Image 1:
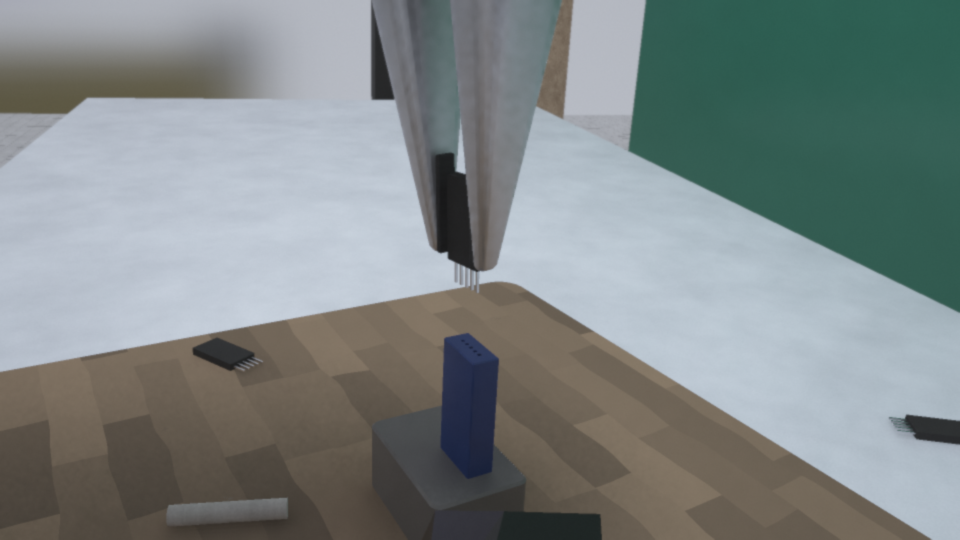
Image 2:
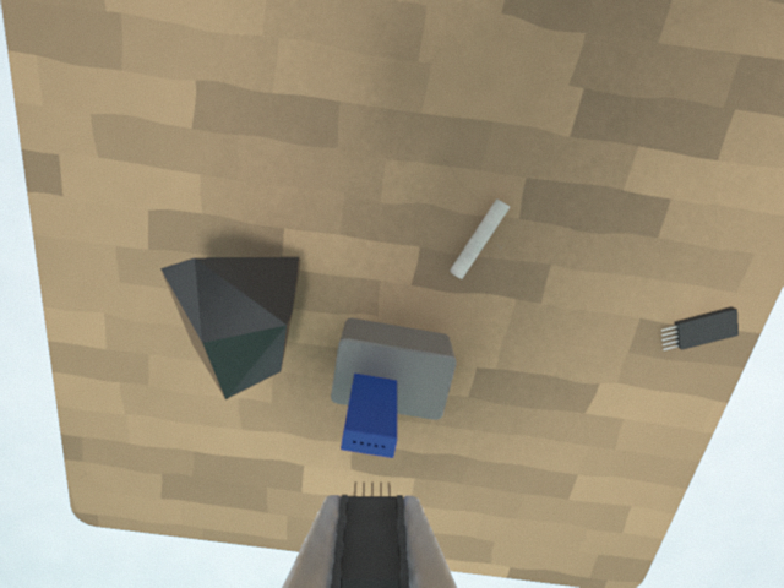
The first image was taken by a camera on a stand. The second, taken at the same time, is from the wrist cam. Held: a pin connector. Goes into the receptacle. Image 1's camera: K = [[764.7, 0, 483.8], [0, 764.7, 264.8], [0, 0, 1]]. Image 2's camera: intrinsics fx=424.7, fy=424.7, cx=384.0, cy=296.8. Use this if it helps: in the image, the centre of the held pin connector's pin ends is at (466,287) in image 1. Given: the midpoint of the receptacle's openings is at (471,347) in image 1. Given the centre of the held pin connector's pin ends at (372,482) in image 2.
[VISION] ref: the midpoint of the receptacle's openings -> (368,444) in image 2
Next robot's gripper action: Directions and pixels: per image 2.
Twist the pin connector 9° clockwise, as seen from its back end. Shift the pin connector 2.2 mm to the left and 1.0 mm away from the viewer. Then guide it straight in.
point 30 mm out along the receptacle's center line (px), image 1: (475,252)
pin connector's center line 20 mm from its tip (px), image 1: (466,221)
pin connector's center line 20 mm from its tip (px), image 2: (371,538)
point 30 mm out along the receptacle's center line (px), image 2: (362,514)
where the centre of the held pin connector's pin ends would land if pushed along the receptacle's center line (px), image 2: (375,442)
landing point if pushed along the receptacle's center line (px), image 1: (464,345)
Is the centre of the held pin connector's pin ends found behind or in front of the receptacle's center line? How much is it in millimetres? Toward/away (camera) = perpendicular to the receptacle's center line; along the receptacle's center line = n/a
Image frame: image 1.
behind, 1.2 mm
